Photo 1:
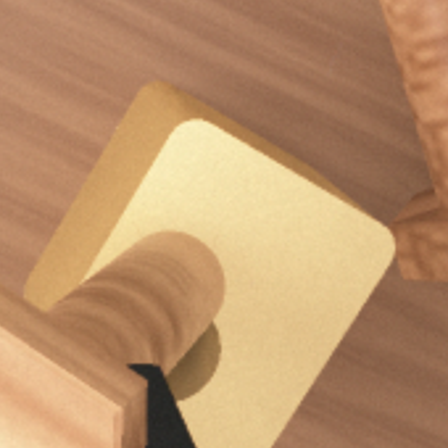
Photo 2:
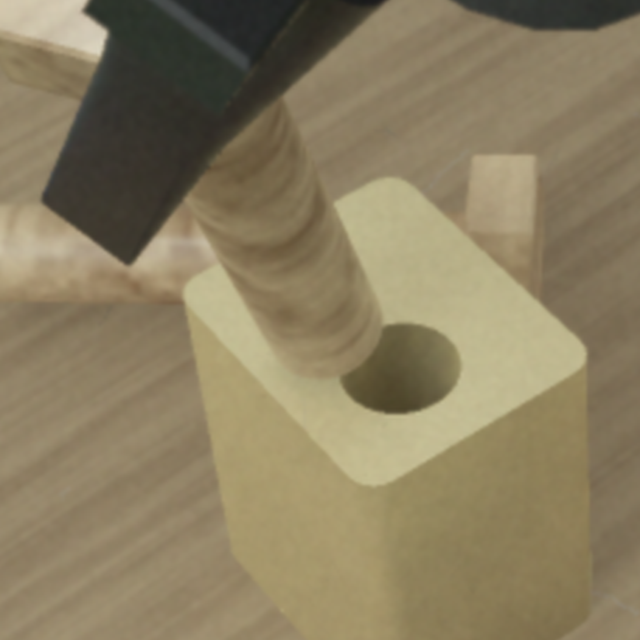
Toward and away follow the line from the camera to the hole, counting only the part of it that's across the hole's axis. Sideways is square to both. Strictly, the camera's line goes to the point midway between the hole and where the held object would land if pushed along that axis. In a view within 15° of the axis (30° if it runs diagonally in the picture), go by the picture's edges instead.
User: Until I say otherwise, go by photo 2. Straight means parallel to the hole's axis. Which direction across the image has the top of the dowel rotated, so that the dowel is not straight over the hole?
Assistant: Left
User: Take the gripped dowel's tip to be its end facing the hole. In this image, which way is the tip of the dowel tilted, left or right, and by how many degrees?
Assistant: Right, 9.5 degrees
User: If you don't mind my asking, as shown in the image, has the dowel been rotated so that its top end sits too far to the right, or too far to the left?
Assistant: Its top end sits 9.5° too far to the left.
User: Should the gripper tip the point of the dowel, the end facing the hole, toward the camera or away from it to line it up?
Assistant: Toward the camera
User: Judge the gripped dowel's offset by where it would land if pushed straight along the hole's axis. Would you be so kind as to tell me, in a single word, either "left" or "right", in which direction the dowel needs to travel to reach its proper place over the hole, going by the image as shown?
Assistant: right
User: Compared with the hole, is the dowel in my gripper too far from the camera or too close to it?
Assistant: It's too far from the camera.
